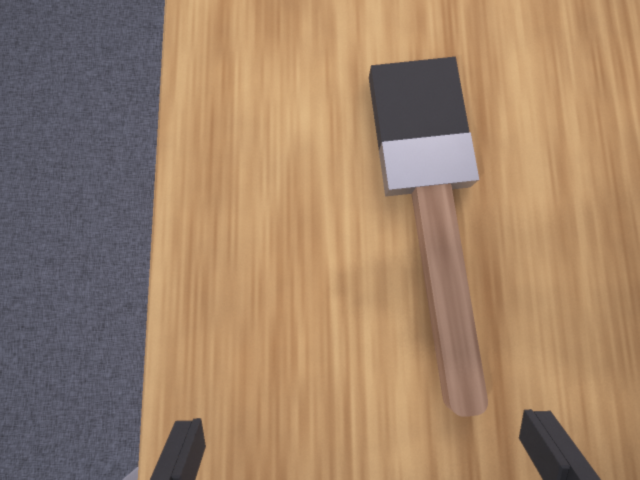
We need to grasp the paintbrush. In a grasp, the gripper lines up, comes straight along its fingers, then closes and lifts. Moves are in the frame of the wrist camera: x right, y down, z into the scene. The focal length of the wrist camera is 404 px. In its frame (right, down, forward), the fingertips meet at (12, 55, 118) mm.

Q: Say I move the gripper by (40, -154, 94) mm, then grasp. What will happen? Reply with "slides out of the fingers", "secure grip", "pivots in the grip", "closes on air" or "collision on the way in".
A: closes on air

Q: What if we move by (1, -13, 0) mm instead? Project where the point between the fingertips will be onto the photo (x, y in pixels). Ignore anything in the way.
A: (364, 382)

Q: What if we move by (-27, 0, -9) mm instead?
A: (265, 442)
